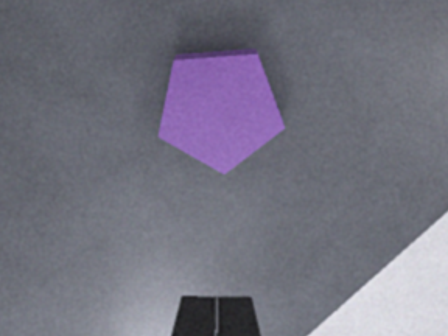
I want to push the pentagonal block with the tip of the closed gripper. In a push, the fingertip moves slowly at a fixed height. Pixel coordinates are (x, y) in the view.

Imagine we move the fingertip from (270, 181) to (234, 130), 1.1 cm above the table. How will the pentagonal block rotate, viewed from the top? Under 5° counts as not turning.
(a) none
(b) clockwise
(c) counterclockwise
a
